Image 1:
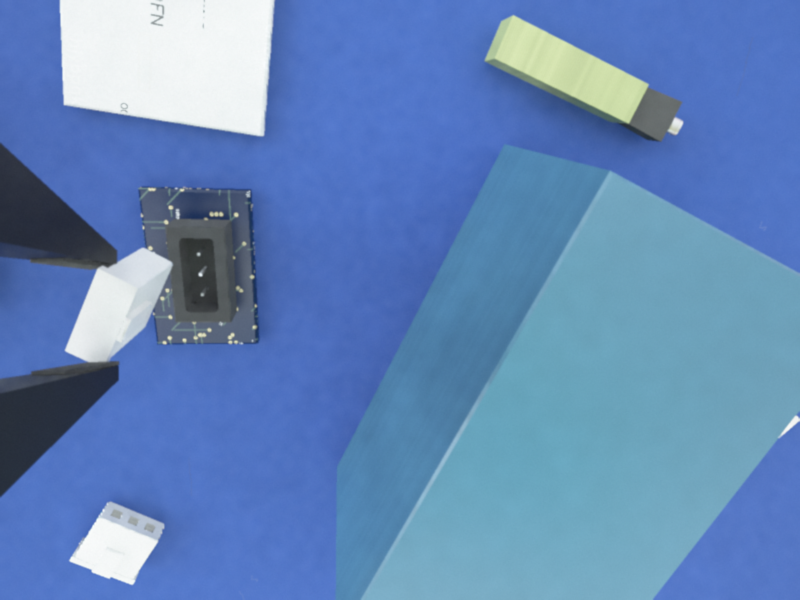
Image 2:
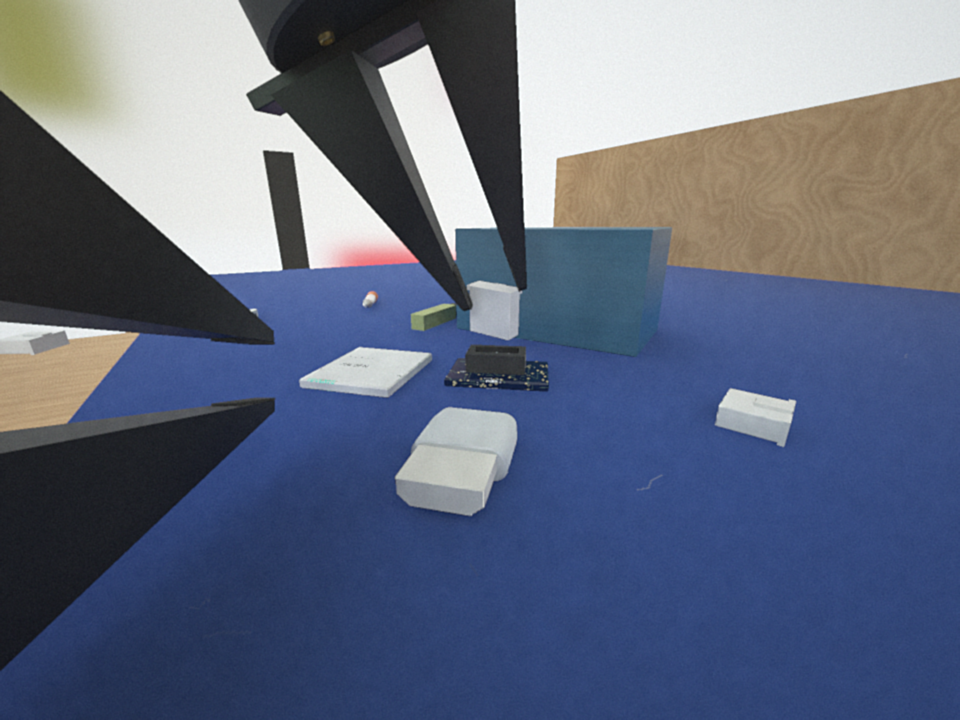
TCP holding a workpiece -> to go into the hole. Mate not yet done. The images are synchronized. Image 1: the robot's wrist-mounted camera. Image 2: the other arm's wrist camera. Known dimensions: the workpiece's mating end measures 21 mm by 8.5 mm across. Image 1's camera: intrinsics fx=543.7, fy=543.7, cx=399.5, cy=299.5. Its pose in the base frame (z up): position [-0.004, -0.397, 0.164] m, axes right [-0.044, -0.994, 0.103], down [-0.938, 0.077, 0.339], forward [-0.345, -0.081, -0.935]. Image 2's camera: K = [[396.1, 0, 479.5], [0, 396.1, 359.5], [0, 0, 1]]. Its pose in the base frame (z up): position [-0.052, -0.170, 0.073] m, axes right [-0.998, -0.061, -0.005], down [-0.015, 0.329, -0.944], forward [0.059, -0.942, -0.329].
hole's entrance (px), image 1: (199, 276)
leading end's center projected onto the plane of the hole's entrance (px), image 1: (157, 275)
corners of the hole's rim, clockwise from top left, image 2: (476, 346), (519, 347), (518, 353), (473, 351)
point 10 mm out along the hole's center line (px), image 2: (496, 329)

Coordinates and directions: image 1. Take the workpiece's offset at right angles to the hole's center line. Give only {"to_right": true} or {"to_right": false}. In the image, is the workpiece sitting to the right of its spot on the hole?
{"to_right": false}
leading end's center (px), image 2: (493, 332)

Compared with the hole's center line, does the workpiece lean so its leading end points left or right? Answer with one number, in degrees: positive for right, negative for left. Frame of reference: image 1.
6

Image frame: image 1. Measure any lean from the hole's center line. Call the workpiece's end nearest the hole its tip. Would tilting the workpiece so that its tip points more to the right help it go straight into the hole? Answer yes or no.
no
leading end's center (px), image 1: (143, 288)
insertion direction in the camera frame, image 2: [0.01, 0.94, 0.33]
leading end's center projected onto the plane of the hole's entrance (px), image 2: (493, 357)
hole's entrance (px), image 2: (496, 349)

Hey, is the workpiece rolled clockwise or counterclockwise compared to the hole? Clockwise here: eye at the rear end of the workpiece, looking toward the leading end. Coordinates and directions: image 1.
clockwise

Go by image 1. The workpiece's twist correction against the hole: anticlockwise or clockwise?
The twist correction is anticlockwise.
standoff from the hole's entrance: 12 mm

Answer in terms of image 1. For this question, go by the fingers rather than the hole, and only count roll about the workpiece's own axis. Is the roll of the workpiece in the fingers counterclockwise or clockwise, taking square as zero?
clockwise
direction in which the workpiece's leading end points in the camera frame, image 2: [0.01, 0.90, 0.43]
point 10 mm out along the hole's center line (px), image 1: (189, 287)
